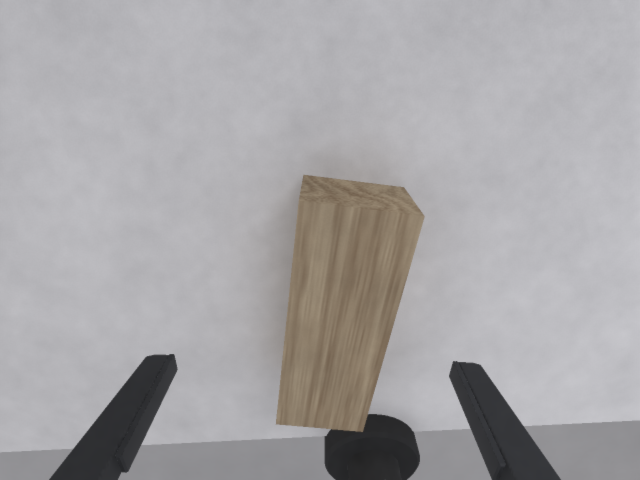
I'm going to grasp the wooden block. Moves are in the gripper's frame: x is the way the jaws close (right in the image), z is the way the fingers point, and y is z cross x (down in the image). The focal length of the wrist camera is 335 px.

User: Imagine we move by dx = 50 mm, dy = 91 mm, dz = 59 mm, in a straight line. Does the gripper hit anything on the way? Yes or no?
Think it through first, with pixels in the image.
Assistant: Path of the gripper's tip: (313, 364) to (396, 399)
Height above the table: 130 mm to 71 mm
Nothing is in the way.
Answer: No

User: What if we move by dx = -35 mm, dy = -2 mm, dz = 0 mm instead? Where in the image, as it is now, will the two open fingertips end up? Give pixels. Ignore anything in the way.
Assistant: (62, 353) and (339, 360)

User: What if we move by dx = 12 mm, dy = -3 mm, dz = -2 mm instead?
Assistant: (210, 360) and (493, 367)
